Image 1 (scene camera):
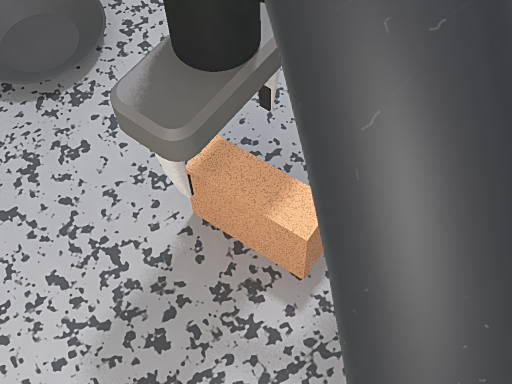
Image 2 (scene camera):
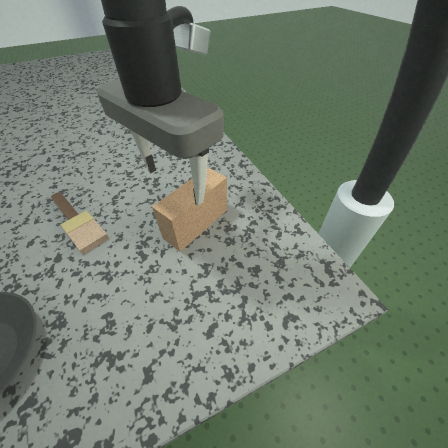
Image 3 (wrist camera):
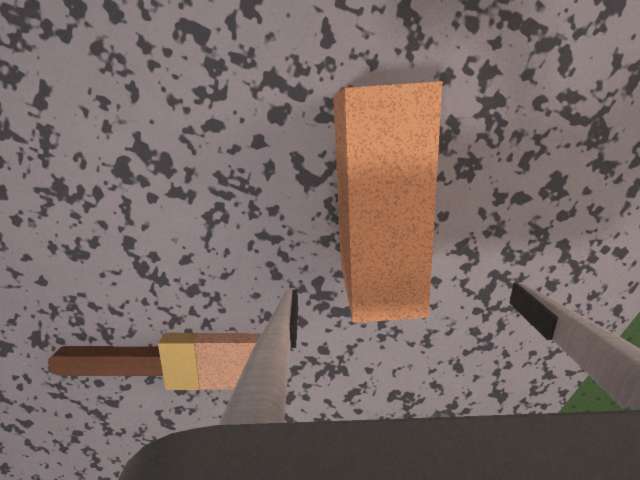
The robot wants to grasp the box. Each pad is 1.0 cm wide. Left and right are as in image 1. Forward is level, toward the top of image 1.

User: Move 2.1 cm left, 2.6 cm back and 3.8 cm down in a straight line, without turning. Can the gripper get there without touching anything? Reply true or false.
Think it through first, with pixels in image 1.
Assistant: Path of the gripper's tip: [228, 148] to [202, 204]
Height above the table: 10.0 cm to 6.1 cm
After 3.9 cm, a finger hits the box at [249, 153].
Answer: false
